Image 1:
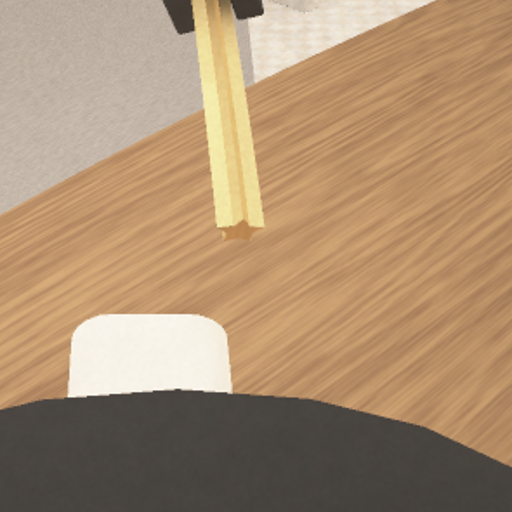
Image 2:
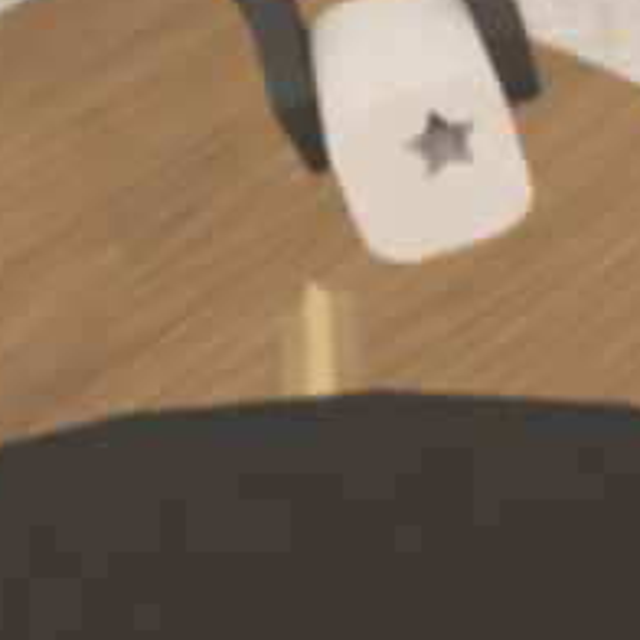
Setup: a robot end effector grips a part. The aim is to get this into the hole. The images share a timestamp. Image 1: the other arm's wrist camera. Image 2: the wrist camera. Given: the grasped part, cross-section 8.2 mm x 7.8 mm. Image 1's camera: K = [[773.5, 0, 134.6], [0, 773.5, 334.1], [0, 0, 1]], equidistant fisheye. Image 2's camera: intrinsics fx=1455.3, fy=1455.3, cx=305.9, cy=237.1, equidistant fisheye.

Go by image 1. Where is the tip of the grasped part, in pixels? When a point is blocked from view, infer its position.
(239, 231)
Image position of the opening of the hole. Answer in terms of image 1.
(133, 354)
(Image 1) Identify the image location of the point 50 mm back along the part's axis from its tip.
(213, 25)
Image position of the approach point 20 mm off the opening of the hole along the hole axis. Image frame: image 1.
(133, 259)
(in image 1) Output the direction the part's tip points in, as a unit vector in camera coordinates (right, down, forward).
[0.04, 0.92, -0.39]
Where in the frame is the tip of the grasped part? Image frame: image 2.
(321, 312)
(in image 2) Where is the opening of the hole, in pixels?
(442, 143)
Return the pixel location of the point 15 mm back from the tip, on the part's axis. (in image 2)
(324, 364)
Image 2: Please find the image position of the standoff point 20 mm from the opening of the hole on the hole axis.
(470, 234)
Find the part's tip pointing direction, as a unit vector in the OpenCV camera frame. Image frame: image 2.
[-0.01, -0.30, 0.95]
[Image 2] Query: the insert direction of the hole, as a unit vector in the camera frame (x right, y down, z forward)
[-0.08, -0.57, 0.82]
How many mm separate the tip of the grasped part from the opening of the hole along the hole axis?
26.1 mm
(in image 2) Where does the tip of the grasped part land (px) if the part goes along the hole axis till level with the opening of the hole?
(303, 186)
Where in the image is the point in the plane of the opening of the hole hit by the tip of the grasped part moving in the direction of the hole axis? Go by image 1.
(255, 350)
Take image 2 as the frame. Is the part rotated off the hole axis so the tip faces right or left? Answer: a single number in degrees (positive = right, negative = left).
0
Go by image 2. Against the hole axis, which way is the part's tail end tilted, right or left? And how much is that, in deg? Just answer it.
0 degrees
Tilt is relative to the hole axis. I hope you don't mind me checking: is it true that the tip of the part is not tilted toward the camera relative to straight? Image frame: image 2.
Yes
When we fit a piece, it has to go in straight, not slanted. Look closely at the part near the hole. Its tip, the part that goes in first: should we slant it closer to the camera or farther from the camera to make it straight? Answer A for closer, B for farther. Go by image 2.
A
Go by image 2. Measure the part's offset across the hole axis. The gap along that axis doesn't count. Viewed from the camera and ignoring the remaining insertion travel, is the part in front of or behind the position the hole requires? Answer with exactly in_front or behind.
behind
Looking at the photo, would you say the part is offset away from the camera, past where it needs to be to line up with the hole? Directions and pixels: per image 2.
Yes
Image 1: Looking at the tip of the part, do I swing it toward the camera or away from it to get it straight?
Toward
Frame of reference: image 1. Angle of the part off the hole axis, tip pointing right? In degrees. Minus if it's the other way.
0
